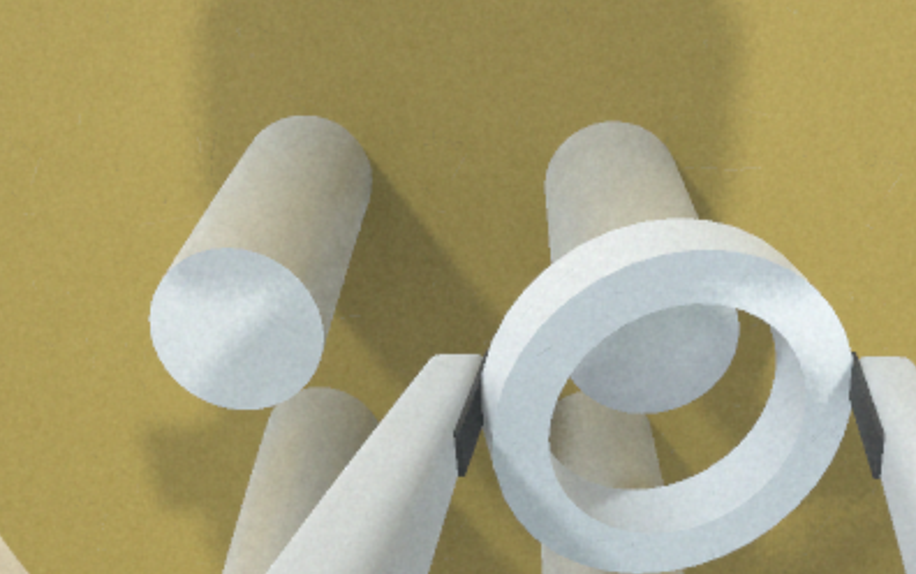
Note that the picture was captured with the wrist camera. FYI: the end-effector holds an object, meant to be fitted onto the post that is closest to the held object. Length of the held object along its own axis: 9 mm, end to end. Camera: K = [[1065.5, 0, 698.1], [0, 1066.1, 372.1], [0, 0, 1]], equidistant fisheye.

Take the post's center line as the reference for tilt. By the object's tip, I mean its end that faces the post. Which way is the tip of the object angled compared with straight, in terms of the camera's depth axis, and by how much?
Toward the camera, 2°

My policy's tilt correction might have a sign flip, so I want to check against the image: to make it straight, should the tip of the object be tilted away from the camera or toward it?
The tip should be tilted away from the camera.

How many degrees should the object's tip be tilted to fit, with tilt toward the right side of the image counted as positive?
9°

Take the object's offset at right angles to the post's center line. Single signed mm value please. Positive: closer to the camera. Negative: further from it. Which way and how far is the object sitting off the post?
-3
